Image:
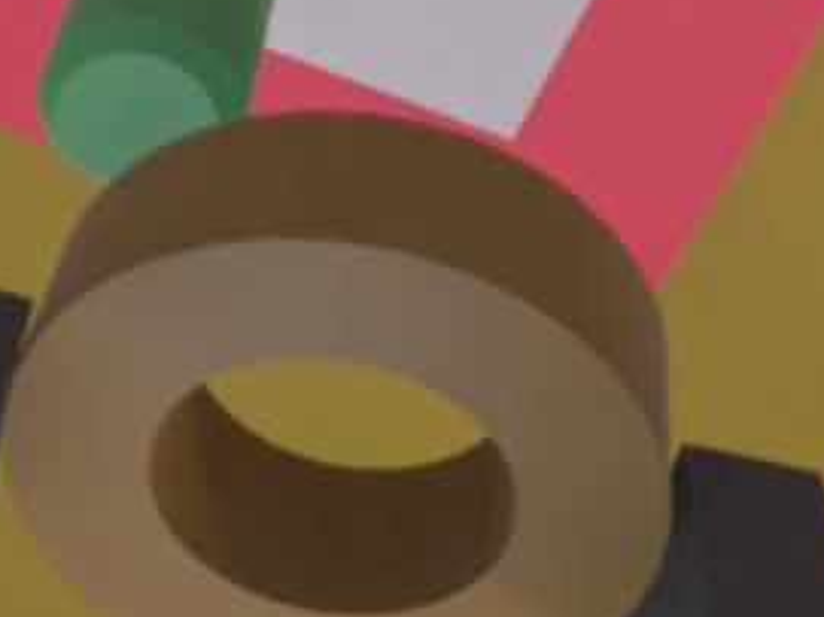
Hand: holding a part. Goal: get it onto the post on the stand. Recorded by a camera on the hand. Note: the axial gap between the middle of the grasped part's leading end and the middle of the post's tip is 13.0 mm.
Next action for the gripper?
Tilt the part's tail end 2.2 degrees right and 3.6 degrees to the near side, pivoting on its leading end. Shift the part 19.7 mm left and 5.9 mm to the near side. Then slide it straight on.

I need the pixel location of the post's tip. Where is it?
x=136, y=120

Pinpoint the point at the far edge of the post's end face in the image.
x=125, y=184

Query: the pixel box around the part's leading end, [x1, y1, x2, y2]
[54, 107, 667, 555]

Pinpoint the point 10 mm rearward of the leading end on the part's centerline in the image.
x=336, y=462

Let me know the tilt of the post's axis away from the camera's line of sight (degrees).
38.8 degrees

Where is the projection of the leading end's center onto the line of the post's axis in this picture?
x=100, y=234

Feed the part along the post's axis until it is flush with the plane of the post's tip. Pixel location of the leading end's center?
x=371, y=229

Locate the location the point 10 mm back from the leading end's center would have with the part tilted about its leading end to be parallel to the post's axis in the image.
x=343, y=457
